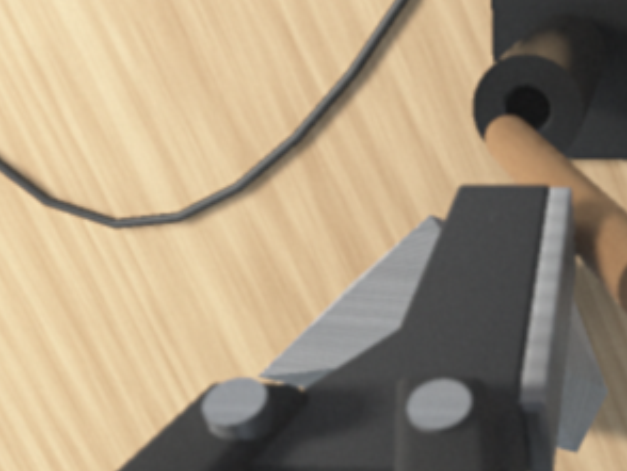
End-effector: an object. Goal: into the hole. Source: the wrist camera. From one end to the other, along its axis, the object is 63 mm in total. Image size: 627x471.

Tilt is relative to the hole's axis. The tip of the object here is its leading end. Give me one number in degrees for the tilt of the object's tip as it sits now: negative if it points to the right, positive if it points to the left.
+20°
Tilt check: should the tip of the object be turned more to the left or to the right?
right
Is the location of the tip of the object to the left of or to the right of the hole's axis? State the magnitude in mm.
Right, 1.1 mm
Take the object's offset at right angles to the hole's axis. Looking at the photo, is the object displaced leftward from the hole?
No
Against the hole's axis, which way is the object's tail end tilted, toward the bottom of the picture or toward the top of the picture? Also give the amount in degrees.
Up, 1°
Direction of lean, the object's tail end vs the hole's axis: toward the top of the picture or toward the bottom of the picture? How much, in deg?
Up, 1°
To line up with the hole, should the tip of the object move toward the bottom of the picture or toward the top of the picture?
Down
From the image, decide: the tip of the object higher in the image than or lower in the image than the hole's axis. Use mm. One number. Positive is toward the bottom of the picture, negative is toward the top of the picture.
-1.4
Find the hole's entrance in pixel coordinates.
(527,110)
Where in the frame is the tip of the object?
(508,138)
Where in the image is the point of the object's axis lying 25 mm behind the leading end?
(550,181)
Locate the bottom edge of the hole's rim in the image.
(527,132)
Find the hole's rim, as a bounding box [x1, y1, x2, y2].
[504, 87, 549, 132]
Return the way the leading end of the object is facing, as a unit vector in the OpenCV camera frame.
[-0.26, -0.27, 0.93]
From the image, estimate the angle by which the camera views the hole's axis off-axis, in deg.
14°
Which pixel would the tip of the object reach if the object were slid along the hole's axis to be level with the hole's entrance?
(533,101)
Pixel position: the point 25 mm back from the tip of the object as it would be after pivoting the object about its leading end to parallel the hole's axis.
(475,185)
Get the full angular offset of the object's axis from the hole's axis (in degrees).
20°
